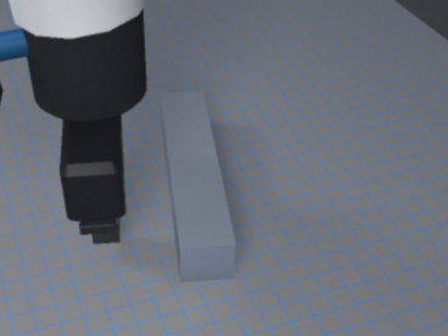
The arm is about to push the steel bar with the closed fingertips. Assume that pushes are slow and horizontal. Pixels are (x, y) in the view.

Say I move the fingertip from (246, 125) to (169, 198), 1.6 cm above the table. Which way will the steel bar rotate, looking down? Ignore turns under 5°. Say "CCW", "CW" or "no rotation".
no rotation
